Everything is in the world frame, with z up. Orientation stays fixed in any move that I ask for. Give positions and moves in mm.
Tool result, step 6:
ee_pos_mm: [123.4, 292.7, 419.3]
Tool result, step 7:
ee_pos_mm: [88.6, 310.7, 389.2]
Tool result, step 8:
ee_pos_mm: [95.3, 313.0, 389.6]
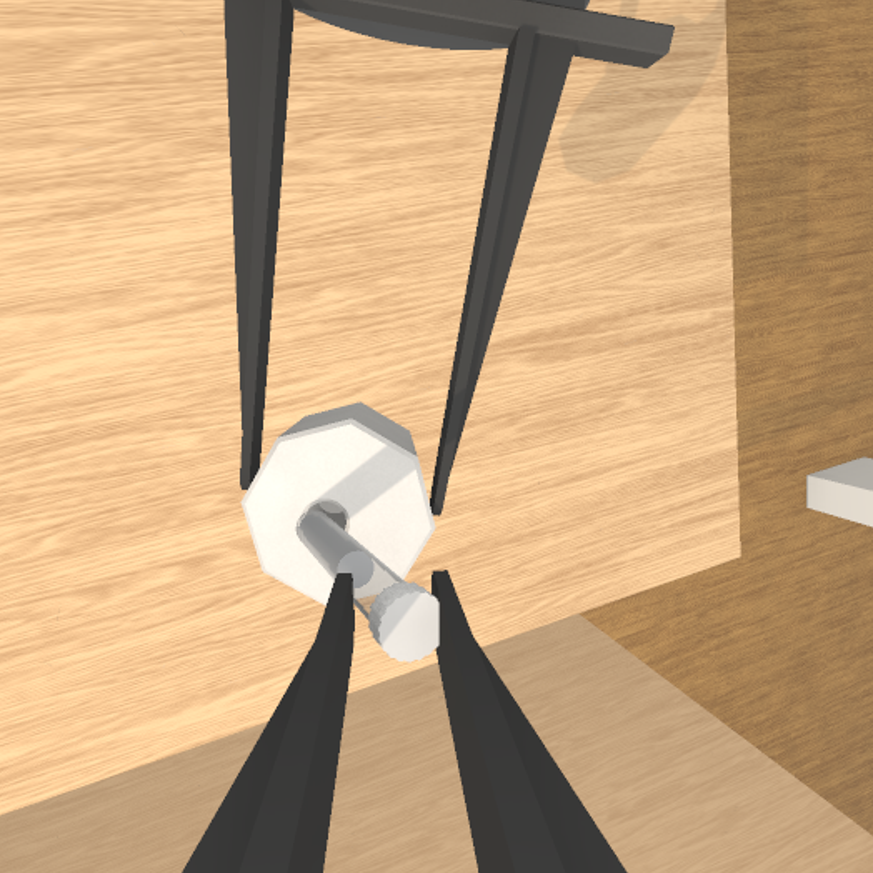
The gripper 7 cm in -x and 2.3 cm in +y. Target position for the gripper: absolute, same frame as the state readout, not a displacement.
[25.3, 336.0, 389.6]
